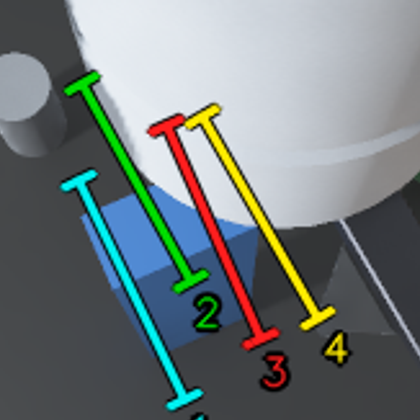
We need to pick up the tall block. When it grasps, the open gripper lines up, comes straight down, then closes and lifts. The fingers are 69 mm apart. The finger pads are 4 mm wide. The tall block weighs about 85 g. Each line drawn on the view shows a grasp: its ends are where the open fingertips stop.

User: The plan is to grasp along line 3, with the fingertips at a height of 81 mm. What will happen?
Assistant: It's held firmly, and lifts cleanly.
